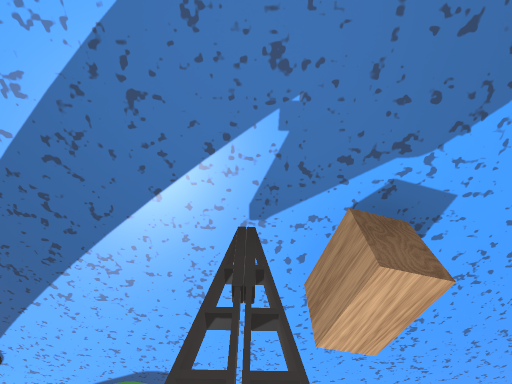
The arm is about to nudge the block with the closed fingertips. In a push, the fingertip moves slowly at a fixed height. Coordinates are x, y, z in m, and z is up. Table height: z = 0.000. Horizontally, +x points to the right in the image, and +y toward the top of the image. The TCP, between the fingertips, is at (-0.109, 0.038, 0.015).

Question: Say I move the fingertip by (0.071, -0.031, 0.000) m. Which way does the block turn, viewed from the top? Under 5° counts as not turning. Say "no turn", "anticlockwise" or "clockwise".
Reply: no turn

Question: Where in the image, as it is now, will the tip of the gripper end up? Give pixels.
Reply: (351, 270)

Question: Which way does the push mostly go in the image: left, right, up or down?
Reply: right

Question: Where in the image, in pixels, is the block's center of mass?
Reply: (362, 283)

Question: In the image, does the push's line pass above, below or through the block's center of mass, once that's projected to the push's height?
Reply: Through it
